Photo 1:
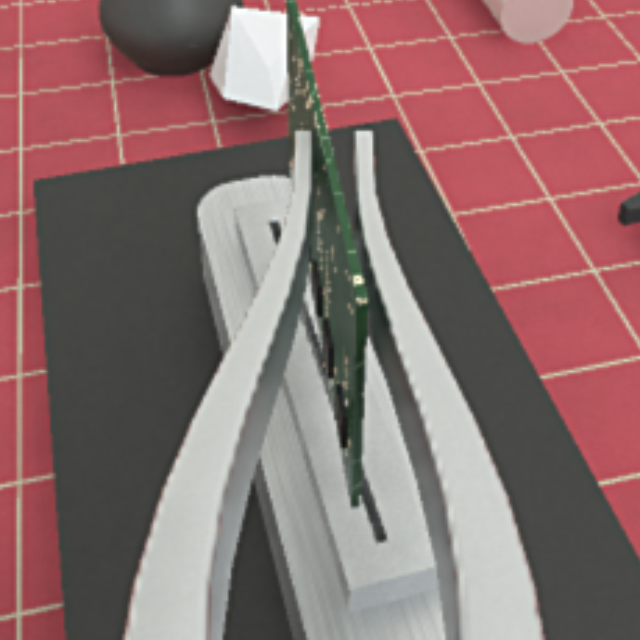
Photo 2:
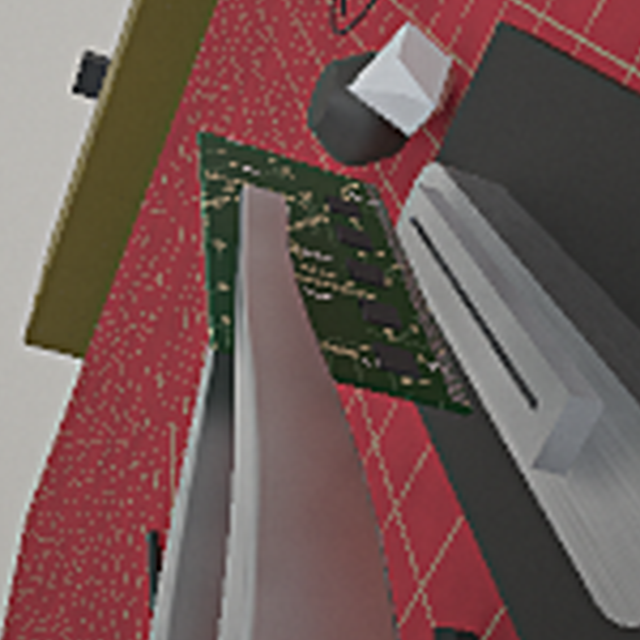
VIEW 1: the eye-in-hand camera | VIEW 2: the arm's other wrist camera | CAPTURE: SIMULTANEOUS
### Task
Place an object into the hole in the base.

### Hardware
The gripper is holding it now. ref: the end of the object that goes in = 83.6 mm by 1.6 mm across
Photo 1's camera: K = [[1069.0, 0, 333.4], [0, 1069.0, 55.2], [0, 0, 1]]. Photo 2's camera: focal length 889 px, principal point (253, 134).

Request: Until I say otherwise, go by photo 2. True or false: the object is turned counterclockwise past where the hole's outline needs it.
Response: False

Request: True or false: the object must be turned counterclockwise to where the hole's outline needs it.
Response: True

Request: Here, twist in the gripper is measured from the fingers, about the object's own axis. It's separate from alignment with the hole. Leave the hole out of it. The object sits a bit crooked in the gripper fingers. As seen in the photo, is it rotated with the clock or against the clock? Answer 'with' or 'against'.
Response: against

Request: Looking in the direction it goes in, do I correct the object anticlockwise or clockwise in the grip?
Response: clockwise

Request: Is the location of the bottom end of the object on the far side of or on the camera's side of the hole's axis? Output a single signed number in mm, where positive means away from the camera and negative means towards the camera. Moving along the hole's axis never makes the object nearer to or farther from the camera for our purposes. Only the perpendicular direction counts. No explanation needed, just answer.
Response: -0.1
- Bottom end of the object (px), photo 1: (319, 315)
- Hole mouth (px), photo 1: (319, 355)
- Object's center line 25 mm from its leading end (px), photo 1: (319, 222)
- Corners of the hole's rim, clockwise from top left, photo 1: (270, 225), (278, 223), (385, 530), (374, 533)
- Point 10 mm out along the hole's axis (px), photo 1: (318, 321)
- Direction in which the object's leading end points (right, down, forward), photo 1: [-0.01, 0.82, 0.57]
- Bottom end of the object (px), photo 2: (415, 279)
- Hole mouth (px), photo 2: (461, 294)
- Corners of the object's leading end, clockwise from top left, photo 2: (379, 189), (470, 402), (466, 409), (376, 194)
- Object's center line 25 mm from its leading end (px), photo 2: (313, 249)
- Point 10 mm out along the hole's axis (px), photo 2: (421, 281)
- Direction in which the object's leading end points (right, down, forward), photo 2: [0.93, 0.30, 0.23]
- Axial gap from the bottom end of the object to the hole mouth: 11.7 mm
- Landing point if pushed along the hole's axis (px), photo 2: (461, 293)
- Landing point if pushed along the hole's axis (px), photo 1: (319, 355)
